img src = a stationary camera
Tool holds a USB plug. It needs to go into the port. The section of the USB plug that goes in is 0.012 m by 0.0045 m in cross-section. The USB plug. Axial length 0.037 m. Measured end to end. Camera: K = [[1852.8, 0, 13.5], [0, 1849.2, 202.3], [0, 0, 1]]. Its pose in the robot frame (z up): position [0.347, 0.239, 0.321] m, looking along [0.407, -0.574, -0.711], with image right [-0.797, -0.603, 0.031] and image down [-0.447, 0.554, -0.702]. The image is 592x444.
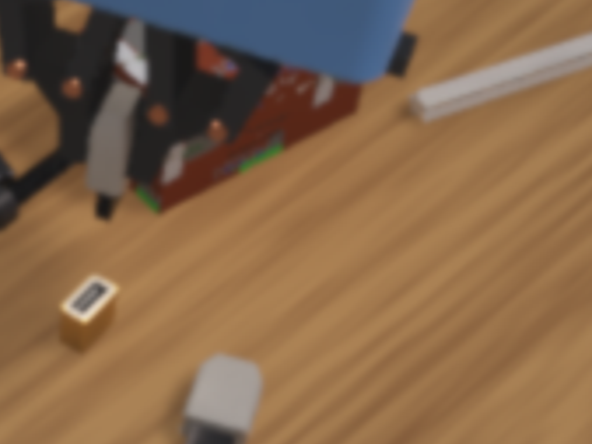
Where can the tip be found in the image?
(109, 206)
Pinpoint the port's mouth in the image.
(89, 297)
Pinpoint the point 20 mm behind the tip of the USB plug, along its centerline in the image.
(115, 149)
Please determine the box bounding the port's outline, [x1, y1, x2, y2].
[68, 280, 110, 315]
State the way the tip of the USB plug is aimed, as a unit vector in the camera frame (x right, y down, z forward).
[-0.05, 0.72, 0.69]
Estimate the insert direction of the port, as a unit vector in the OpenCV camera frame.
[-0.03, 0.70, 0.71]
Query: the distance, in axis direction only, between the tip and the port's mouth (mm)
35.8
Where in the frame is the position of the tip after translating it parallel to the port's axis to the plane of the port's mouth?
(100, 297)
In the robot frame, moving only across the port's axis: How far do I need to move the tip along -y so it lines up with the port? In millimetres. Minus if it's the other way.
-2.1
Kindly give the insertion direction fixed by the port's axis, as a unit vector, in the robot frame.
[0.00, 0.00, -1.00]
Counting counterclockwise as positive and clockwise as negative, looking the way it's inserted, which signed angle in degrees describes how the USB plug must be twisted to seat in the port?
-16°
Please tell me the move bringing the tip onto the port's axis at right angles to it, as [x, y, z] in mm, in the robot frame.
[2.1, 2.1, 0.0]
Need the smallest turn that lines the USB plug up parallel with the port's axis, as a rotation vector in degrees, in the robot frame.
[-2, 0, 0]
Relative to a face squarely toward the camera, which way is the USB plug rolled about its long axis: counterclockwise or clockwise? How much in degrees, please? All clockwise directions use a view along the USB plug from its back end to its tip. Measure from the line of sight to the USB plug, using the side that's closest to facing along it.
14° clockwise
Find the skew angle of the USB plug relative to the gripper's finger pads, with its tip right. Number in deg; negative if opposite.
+2
